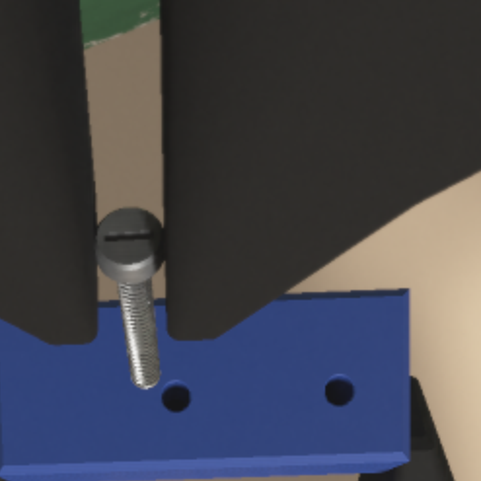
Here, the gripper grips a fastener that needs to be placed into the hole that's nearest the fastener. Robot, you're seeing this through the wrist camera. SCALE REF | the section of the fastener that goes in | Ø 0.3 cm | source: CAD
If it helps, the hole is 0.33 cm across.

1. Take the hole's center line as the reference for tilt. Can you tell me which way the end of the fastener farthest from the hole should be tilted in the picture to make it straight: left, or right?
Right

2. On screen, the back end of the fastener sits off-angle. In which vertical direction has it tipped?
Up

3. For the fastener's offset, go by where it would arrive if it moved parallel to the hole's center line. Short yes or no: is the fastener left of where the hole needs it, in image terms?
Yes

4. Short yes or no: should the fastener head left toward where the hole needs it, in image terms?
No

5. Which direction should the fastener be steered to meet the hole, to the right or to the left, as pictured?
It should be steered to the right.
